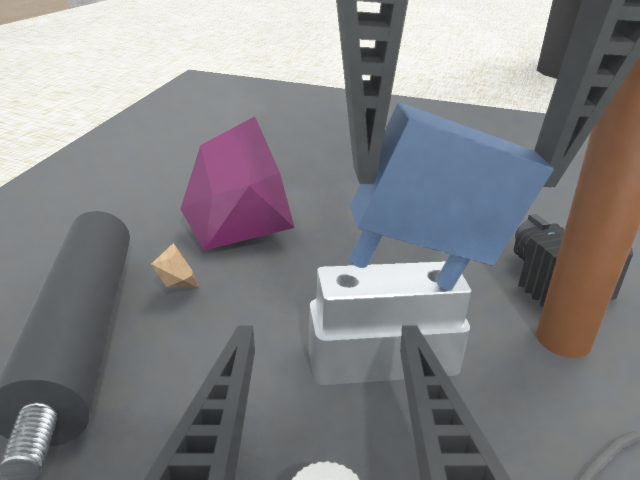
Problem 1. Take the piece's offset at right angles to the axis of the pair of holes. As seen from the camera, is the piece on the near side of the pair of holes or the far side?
near
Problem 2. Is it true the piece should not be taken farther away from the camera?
No
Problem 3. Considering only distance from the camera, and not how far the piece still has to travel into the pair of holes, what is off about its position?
It is too close to the camera
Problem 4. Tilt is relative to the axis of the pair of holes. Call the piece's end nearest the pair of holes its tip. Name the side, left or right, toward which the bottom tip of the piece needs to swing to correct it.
right
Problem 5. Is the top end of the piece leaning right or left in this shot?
Right.
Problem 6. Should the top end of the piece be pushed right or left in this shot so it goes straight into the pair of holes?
Left.
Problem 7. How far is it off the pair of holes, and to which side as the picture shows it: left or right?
2.3 mm to the right
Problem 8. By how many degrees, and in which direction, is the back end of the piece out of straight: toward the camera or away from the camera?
6°, away from the camera
